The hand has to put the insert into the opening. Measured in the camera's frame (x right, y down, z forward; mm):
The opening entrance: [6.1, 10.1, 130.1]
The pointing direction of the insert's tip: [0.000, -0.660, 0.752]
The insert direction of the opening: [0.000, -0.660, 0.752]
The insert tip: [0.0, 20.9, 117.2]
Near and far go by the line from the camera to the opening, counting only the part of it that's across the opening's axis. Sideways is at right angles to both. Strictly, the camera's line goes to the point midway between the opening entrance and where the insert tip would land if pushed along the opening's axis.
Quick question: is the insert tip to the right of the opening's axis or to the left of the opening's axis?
Left

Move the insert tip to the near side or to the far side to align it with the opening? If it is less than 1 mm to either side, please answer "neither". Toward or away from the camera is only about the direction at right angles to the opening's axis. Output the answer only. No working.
neither

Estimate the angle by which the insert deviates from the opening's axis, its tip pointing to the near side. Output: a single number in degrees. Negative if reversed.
0

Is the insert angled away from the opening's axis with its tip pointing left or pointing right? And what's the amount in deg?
0°
